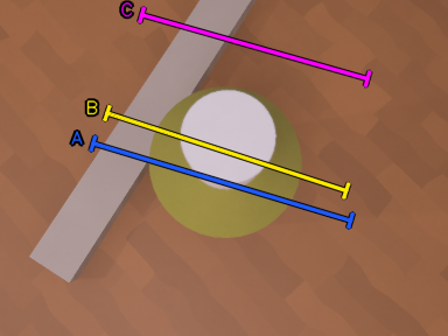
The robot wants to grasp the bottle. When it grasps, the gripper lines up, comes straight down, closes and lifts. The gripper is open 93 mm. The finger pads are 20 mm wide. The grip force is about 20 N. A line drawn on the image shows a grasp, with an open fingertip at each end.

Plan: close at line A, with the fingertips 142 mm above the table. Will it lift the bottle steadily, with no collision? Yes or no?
Yes
